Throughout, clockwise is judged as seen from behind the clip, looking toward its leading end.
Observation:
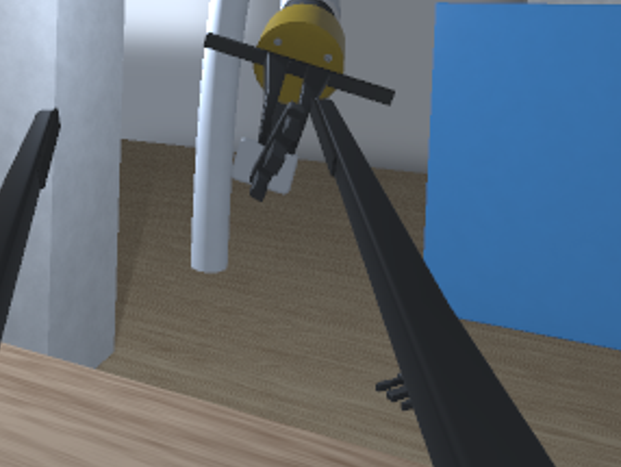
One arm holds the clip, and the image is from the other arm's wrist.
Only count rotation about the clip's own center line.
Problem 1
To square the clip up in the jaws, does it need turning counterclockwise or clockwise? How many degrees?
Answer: Clockwise, 11°
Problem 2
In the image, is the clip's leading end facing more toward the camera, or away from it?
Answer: Toward
